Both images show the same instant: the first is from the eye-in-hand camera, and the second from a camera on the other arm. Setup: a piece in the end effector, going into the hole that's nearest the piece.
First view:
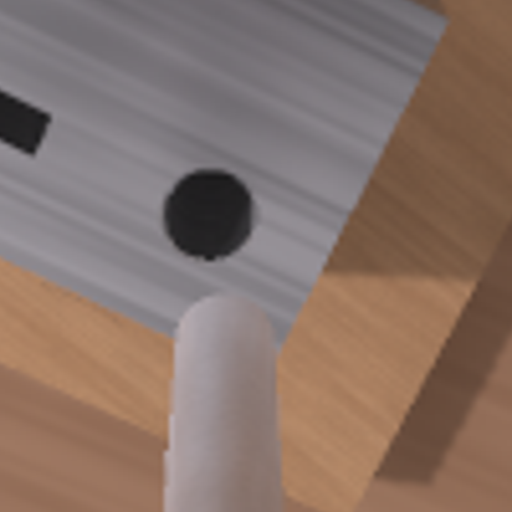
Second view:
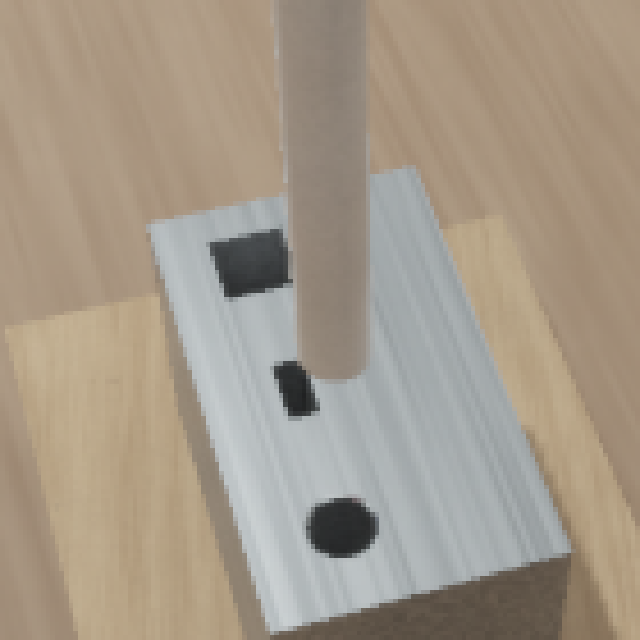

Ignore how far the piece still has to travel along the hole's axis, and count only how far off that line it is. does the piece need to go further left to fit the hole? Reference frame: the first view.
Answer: yes

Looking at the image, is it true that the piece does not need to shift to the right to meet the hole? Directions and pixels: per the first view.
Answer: Yes

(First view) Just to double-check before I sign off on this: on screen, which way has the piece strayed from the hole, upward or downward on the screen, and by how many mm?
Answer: Downward, 1 mm

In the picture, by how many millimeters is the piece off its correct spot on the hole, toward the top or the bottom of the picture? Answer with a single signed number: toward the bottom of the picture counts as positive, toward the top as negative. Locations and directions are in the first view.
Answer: +1 mm

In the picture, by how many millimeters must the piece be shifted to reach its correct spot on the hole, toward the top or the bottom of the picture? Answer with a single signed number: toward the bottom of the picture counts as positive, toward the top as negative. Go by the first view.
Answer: -1 mm
